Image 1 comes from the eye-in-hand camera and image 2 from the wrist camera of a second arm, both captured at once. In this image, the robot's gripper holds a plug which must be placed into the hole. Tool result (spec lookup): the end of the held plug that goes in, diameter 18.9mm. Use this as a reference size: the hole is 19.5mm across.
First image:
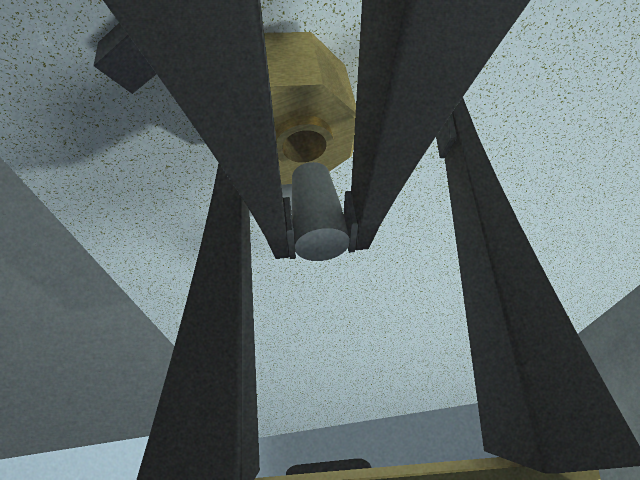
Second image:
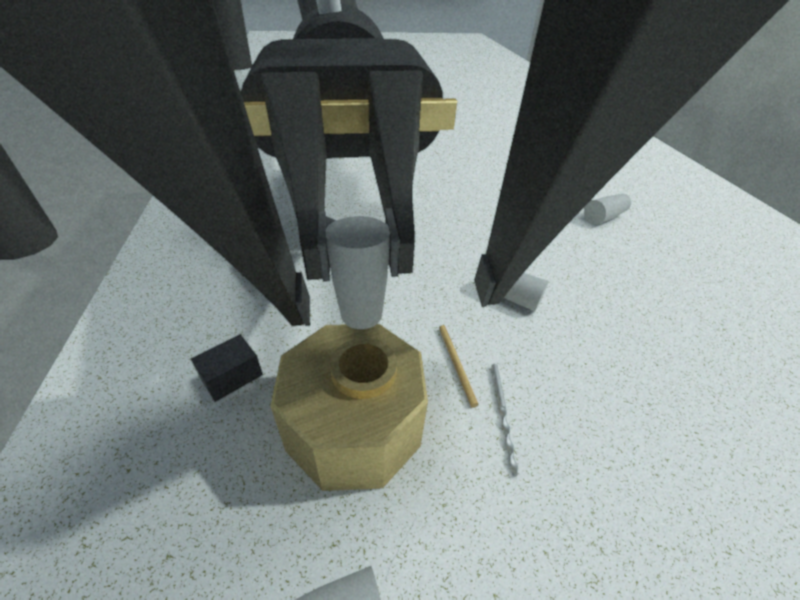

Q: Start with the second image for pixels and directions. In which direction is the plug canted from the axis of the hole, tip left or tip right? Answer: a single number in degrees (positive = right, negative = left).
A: 1
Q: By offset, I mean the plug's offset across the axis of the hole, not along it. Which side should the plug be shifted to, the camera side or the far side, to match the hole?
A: The camera side, 5.3 mm.
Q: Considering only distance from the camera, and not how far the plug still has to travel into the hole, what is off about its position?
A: It is too far from the camera
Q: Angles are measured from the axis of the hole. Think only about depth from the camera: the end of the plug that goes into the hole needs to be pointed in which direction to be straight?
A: Away from the camera
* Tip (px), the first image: [310, 175]
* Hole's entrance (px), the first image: [304, 147]
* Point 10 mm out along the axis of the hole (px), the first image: [307, 164]
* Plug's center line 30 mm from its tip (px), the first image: [320, 235]
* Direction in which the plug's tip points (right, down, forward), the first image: [-0.13, -0.80, 0.58]
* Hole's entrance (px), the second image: [363, 362]
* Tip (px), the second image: [361, 314]
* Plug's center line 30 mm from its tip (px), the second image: [358, 243]
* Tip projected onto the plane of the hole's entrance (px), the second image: [362, 352]
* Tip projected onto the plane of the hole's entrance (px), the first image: [304, 138]
